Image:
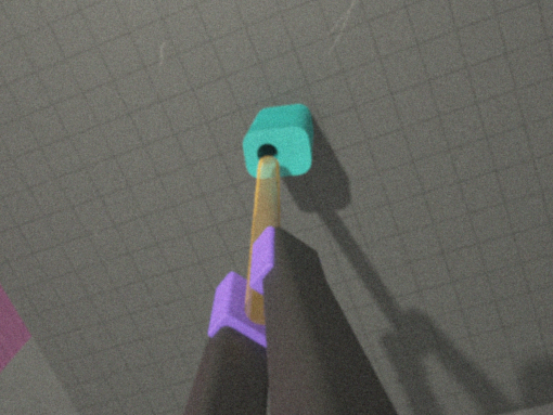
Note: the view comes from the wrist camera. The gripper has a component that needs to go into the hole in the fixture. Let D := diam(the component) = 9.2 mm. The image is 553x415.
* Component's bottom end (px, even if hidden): [268, 165]
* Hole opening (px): [267, 153]
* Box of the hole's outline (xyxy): [256, 143, 278, 164]
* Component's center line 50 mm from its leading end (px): [266, 217]
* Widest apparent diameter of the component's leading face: 19 px
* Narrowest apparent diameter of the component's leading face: 18 px
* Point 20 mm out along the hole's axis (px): [262, 168]
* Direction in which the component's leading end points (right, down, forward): [0.00, -0.34, 0.94]
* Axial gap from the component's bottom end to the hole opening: 9 mm
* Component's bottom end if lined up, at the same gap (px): [265, 160]
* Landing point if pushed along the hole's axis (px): [270, 158]
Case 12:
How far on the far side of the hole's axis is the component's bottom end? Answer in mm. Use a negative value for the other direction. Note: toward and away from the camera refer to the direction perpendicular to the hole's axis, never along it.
+2
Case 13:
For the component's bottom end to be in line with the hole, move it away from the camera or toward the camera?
Toward
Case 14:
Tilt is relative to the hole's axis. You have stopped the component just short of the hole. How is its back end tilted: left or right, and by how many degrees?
Right, 6°
